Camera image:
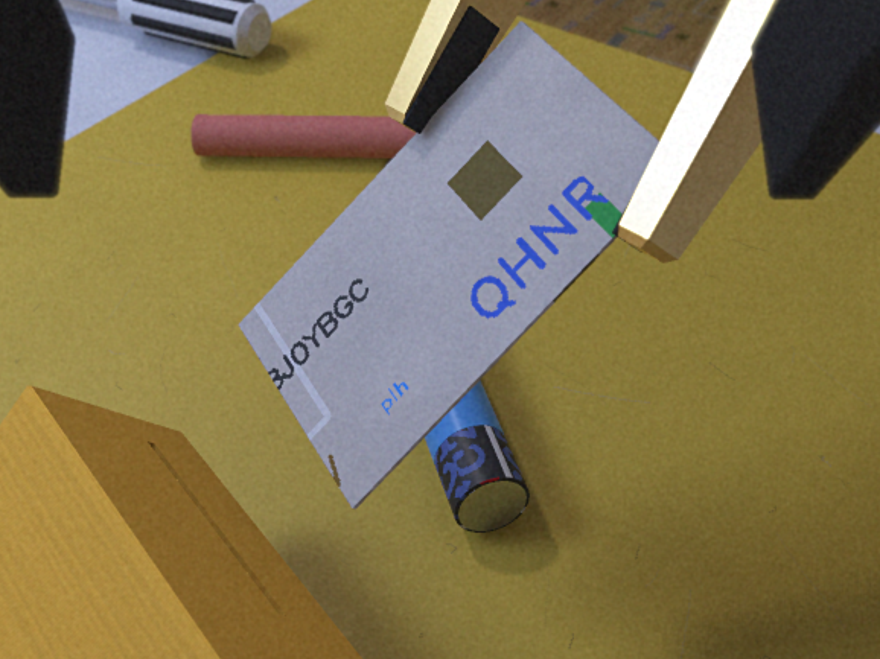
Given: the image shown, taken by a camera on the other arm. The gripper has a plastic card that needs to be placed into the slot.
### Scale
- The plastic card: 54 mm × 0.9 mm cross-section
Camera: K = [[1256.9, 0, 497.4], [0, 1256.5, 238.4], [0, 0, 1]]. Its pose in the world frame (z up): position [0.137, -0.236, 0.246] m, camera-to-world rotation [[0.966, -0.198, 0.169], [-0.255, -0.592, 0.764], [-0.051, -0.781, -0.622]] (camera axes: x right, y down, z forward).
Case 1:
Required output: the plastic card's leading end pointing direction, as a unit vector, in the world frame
[-0.79, -0.18, -0.59]
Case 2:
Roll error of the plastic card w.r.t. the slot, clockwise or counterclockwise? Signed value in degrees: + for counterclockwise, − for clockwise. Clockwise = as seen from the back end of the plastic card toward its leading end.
-1
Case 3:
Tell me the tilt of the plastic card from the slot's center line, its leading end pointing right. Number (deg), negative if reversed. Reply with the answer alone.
-8
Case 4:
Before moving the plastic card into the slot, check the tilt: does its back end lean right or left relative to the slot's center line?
right
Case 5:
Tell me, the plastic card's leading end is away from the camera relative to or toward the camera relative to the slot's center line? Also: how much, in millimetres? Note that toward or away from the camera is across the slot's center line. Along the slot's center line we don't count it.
toward, 1.4 mm
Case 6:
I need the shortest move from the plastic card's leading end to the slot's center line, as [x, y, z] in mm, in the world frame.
[0.1, 1.3, -0.7]
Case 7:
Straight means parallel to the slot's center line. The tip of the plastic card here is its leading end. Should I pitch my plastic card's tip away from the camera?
No.
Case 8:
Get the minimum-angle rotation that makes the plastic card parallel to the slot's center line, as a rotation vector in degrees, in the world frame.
[-4, -5, 6]
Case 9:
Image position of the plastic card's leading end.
x=292, y=411
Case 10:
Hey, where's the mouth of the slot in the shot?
x=211, y=522
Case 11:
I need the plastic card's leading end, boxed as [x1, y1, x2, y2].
[240, 329, 351, 504]
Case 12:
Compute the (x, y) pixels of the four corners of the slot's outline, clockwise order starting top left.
x=147, y=442, x=155, y=444, x=285, y=614, x=277, y=613
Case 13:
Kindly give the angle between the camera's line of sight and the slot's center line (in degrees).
70 degrees
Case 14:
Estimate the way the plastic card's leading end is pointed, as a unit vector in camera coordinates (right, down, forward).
[-0.69, 0.72, 0.10]
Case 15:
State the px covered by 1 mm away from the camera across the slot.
1.8
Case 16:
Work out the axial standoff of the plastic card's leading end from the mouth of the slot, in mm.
27.6 mm
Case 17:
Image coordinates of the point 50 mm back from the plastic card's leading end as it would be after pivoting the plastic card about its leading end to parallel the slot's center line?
x=440, y=202
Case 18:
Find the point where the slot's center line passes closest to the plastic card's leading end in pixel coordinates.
x=292, y=408
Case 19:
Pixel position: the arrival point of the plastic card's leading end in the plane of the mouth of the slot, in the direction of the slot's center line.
x=211, y=525
